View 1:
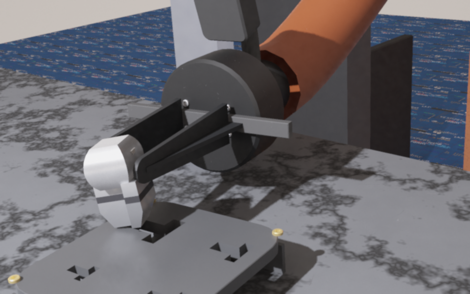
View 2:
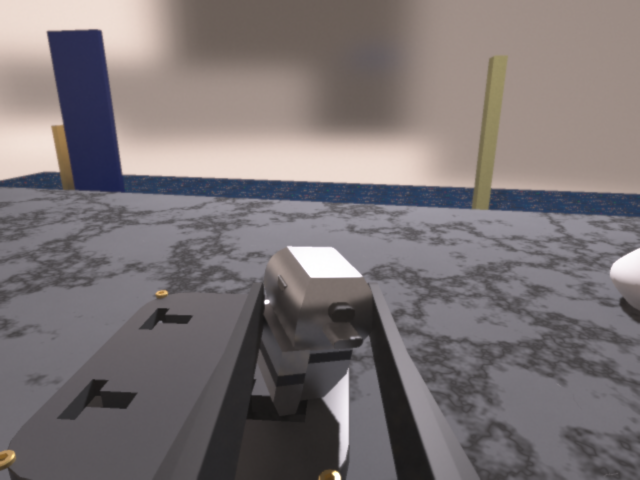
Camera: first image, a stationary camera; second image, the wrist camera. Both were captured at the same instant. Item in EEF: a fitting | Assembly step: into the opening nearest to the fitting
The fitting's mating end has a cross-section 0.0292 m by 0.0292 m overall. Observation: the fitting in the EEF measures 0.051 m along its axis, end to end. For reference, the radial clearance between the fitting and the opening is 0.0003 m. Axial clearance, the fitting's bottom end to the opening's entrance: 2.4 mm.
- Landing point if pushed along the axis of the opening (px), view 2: (296, 398)
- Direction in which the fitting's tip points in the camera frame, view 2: [-0.18, 0.93, 0.32]
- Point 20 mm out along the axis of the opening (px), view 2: (261, 357)
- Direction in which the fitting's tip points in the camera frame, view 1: [0.21, 0.95, 0.24]
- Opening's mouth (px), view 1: (150, 227)
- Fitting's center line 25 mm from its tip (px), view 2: (308, 332)

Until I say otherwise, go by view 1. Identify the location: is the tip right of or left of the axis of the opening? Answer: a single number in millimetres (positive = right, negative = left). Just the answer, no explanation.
-11.3

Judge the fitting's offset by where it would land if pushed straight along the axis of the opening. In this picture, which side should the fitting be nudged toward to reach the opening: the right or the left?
It should be nudged toward the right.

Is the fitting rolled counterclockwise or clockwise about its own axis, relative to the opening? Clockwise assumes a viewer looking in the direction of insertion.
Counterclockwise
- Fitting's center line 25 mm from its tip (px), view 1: (120, 184)
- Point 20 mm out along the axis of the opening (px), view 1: (147, 196)
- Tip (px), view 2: (296, 393)
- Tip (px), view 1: (130, 223)

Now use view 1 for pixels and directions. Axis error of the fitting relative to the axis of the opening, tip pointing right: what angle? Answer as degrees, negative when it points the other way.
7
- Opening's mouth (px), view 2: (263, 407)

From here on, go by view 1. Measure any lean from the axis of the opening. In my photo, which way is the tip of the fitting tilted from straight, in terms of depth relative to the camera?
Toward the camera
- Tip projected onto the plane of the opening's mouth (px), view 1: (131, 226)

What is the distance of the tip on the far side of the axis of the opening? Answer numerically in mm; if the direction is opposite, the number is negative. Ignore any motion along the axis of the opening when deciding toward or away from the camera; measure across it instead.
4.1
